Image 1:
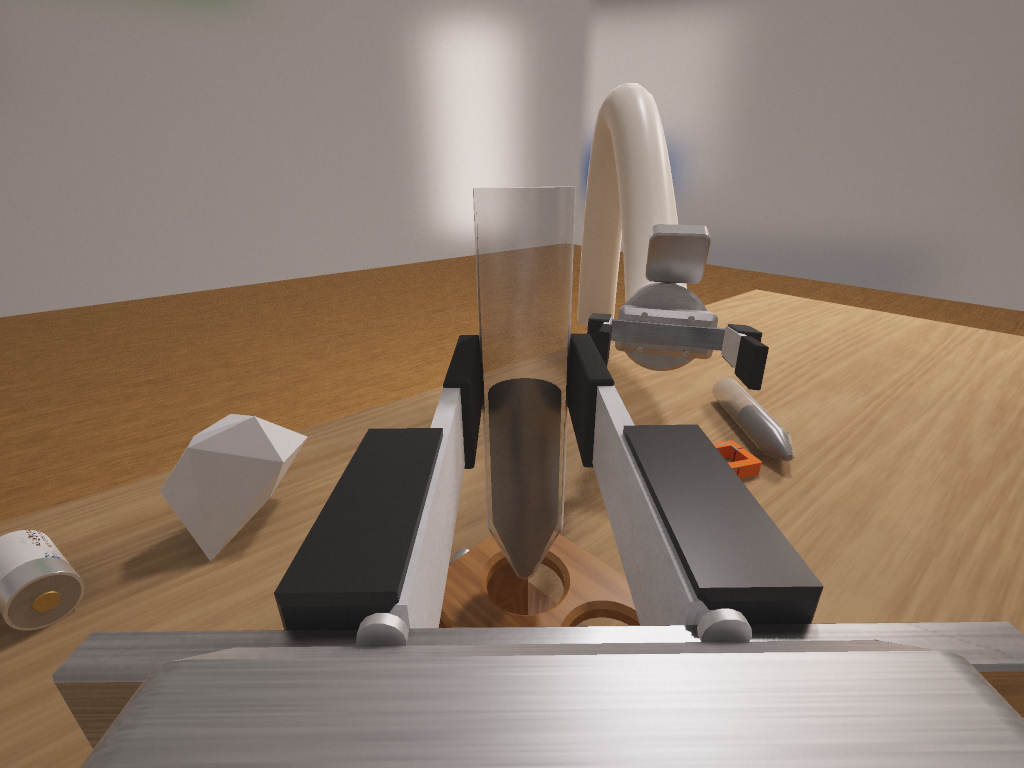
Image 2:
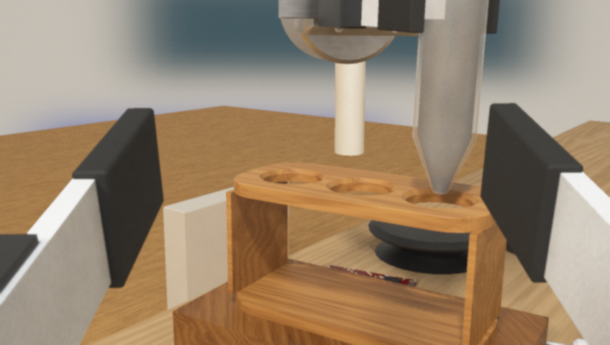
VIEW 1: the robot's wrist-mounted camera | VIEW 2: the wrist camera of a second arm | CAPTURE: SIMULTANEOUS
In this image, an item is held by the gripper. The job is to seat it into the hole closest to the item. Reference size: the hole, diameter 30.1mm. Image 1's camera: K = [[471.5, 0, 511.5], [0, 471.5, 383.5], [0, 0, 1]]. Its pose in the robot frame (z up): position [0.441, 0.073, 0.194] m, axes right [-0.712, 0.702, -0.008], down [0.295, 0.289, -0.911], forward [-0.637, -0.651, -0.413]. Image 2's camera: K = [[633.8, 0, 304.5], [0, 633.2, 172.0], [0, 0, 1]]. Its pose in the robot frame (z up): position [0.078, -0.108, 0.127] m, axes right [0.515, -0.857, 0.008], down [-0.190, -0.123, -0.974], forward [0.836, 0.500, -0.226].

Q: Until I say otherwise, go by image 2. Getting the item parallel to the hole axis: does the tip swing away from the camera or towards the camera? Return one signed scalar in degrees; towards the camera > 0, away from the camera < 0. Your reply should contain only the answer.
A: 1
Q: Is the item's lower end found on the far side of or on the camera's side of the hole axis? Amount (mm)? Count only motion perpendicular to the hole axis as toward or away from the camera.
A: far side, 0.1 mm
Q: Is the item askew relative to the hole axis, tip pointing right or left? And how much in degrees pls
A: left, 1°
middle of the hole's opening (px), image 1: [525, 577]
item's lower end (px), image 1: [525, 572]
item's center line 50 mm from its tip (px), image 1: [524, 459]
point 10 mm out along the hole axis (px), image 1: [525, 557]
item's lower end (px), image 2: [440, 192]
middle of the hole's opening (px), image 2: [439, 197]
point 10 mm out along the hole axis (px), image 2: [440, 176]
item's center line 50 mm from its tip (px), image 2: [448, 79]
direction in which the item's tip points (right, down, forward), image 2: [-0.02, 0.97, 0.25]
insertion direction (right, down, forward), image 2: [-0.01, 0.97, 0.23]
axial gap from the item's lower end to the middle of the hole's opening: 2.6 mm
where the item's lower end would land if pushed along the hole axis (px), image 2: [439, 197]
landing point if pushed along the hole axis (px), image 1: [525, 577]
